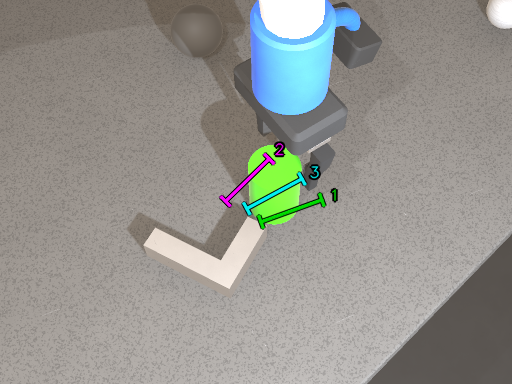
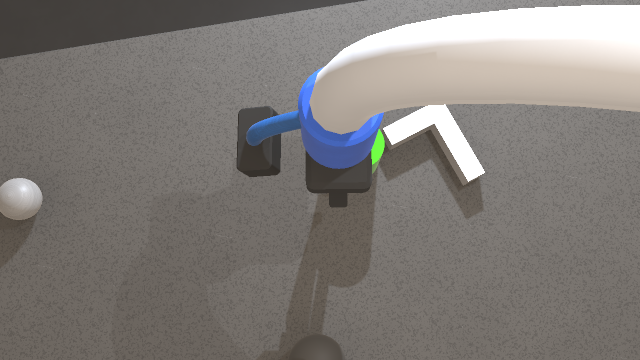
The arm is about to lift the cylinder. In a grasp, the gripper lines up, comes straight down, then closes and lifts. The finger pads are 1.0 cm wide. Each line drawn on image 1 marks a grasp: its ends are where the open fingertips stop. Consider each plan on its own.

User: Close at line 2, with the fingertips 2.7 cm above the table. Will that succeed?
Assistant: No

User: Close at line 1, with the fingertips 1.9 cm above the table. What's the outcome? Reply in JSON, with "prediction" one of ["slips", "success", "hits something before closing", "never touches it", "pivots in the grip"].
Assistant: {"prediction": "hits something before closing"}
